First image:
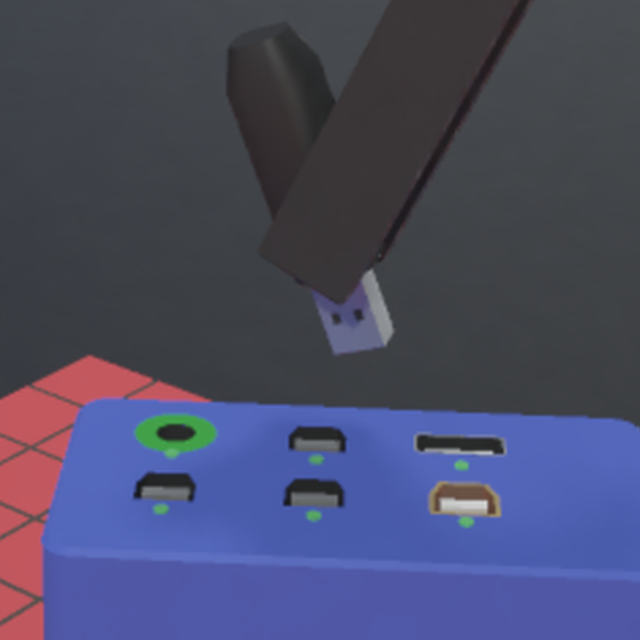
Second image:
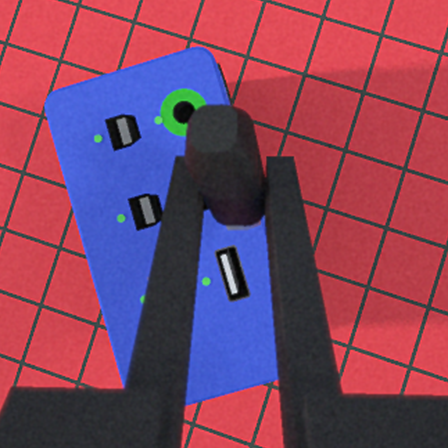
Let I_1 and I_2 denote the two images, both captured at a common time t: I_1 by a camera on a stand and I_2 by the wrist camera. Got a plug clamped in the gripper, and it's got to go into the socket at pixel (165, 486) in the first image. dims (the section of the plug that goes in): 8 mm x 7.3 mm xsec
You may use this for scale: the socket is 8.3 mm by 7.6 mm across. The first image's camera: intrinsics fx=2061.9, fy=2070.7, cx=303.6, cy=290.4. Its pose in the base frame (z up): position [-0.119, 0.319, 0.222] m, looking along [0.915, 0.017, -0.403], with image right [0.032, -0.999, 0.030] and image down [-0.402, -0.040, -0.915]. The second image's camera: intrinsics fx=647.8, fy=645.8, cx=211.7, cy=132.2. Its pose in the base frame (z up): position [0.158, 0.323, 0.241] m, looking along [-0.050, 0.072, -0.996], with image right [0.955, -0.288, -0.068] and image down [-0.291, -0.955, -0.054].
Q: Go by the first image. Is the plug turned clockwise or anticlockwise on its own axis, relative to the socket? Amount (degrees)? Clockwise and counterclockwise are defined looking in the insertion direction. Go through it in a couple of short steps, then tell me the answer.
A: Across its tip, its midline runs from (342, 343) to (392, 335)
Matched to the socket, that would run from (341, 347) to (393, 331)
So it's rolled about 17° clockwise
=> clockwise, 17°
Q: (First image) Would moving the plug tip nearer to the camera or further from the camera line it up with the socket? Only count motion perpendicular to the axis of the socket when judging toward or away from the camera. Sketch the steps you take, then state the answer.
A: The first image: tip at (367, 339), socket at (165, 486)
The second image: tip at (244, 212), socket at (123, 130)
Let g be the gap along the axis, d the offset away from the first image's camera, and s the offset to the right in the first image
s ≈ 27.9 mm
In the first image it looks 21.0 mm out along the axis: 0.87 g + 0.49 d - 0.03 s = 21.0
In the second image it looks -30.8 mm out along the axis: 0.21 g - 0.81 d - 0.55 s = -30.8
Solving: g = 12.5 mm, d = 22.3 mm
=> nearer
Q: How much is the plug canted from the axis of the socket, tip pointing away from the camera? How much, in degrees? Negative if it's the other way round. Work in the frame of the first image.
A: -2
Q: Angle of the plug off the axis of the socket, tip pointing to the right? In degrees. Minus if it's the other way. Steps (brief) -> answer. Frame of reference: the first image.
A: Tip at (367, 339)
30 mm back along its center line: (300, 152)
If it were straight, that would be at (376, 143)
The difference has a component of 75.4 px to the left
At about 7.16 px/mm, that's 75.4 / 7.16 = 10.5 mm
Its back end leans asin(10.5 / 30) = 20° that way, so its tip points to the right
=> 20
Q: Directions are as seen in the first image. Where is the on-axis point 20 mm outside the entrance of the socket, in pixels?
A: (166, 354)
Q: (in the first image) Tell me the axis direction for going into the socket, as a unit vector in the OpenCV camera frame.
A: [-0.03, 0.91, 0.40]
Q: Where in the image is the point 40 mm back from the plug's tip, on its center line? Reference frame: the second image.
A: (220, 146)
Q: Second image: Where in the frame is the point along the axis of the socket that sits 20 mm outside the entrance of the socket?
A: (104, 125)
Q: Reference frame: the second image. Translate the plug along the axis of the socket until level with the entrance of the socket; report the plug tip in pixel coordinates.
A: (245, 209)
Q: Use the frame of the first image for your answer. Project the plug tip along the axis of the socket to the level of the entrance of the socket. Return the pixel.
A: (363, 416)
